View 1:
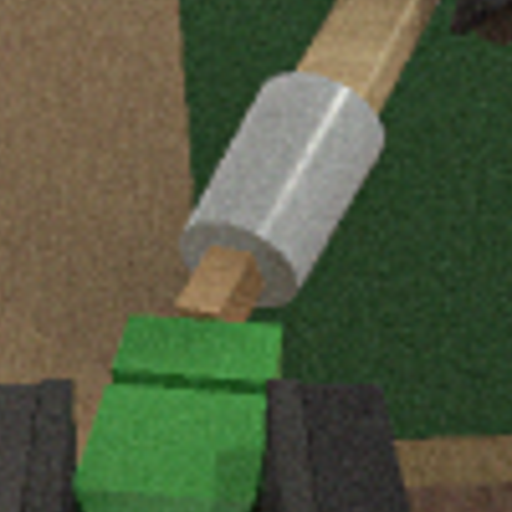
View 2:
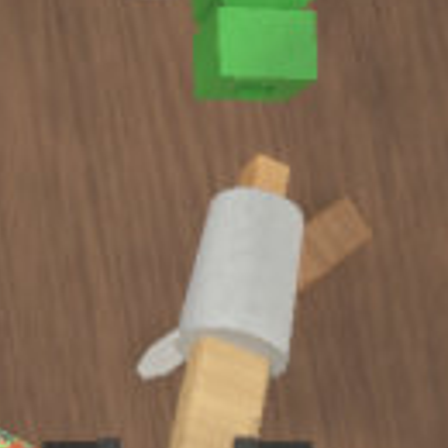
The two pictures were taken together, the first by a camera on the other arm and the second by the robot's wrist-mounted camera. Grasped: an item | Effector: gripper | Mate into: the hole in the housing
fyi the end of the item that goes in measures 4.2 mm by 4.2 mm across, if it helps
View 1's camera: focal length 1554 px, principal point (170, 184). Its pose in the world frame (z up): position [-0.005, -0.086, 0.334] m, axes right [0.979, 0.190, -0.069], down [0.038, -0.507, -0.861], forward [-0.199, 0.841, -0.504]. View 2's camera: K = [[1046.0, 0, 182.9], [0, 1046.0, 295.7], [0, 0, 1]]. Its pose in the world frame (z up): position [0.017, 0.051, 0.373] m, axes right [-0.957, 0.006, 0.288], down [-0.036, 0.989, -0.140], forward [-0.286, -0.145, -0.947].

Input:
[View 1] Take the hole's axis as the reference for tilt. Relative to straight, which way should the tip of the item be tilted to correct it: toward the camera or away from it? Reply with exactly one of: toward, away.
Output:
toward
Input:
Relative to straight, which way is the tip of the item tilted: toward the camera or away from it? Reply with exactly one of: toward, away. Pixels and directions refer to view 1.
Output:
away
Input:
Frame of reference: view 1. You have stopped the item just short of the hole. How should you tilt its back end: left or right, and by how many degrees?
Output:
Left, 13.6°
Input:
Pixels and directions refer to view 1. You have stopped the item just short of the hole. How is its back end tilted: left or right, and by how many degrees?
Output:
Right, 13.6°
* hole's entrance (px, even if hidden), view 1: (205, 385)
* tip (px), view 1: (203, 326)
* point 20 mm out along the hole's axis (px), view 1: (233, 264)
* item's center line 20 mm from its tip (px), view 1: (297, 161)
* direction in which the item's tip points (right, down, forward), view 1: [-0.44, 0.69, -0.57]
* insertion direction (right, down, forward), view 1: [-0.15, 0.42, -0.90]
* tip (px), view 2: (266, 168)
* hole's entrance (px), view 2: (253, 89)
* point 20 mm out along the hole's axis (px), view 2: (258, 256)
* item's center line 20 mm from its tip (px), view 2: (238, 311)
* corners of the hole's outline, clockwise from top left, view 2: (230, 93), (241, 84), (278, 85), (266, 94)
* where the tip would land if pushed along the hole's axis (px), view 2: (263, 90)
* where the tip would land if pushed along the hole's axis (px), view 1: (187, 386)
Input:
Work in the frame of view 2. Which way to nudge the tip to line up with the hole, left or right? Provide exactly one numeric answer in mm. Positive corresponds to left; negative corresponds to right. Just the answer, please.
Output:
+1
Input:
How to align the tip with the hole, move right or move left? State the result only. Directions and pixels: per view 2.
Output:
left
